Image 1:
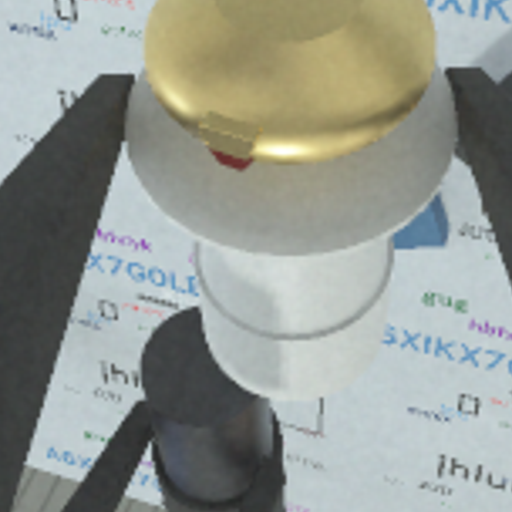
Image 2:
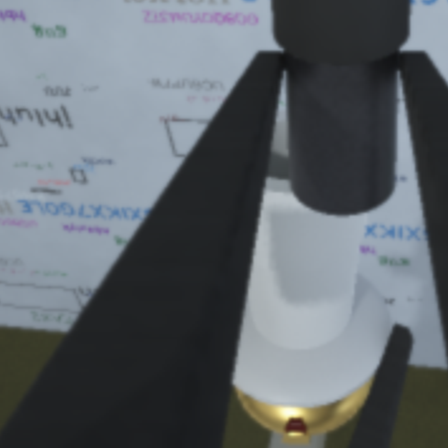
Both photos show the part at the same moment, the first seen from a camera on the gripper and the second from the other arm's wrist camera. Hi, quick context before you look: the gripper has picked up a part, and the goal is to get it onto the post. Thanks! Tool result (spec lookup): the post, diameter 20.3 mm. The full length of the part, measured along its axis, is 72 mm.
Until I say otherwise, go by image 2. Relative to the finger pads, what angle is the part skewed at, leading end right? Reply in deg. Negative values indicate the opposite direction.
0
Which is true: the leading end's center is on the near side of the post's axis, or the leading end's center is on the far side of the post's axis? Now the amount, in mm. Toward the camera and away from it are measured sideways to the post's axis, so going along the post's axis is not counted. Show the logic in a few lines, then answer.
Image 2: leading end at [295, 147], post at [342, 179]
Image 1: leading end at [294, 312], post at [203, 363]
Let g be the gap along the axis, d the offset away from image 2's camera, and s the offset to the right in image 2
s ≈ -9.2 mm
In image 2 it looks -6.6 mm out along the axis: 0.79 g - 0.62 d - 0.02 s = -6.6
In image 1 it looks 4.7 mm out along the axis: 0.44 g + 0.68 d + 0.58 s = 4.7
Solving: g = 2.0 mm, d = 13.5 mm
Answer: far side, 13.5 mm
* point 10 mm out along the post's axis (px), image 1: [198, 332]
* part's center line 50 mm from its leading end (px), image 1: [291, 116]
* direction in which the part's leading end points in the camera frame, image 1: [0.01, 0.70, 0.71]
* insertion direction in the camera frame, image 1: [0.01, 0.70, 0.71]
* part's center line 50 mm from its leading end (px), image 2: [302, 323]
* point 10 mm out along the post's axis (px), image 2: [343, 221]
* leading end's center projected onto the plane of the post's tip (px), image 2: [295, 139]
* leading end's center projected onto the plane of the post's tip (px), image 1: [295, 318]
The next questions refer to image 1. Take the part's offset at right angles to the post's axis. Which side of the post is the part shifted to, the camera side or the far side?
The far side, 5.9 mm.
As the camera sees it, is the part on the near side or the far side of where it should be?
the far side
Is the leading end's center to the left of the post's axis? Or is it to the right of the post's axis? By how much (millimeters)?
right, 15.2 mm
